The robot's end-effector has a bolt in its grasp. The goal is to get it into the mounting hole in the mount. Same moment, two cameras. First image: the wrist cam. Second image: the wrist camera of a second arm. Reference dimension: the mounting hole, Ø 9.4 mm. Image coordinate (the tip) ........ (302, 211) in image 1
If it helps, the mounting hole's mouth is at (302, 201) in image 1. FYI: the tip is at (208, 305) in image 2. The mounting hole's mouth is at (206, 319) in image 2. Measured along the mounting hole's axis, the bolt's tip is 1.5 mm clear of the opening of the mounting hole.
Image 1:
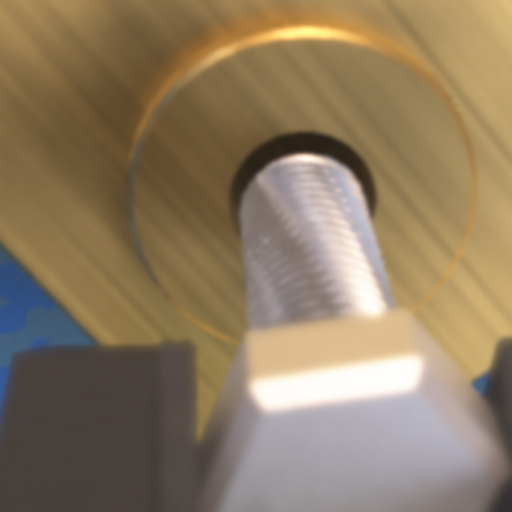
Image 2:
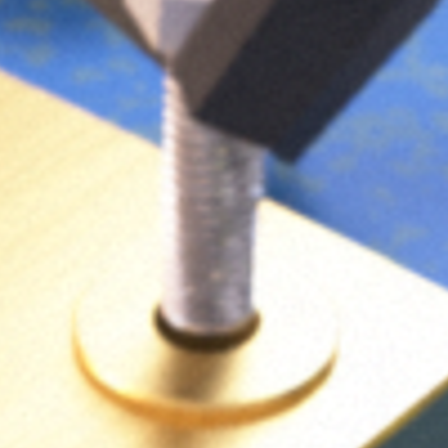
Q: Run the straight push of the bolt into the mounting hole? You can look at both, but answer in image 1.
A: Yes. It's lined up and straight, so push it straight in.
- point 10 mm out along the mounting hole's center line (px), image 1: (314, 267)
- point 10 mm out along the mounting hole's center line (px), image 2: (210, 219)
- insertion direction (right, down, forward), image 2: [-0.08, 0.71, 0.70]
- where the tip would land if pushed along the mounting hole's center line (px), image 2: (208, 319)
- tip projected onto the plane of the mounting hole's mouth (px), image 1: (300, 202)
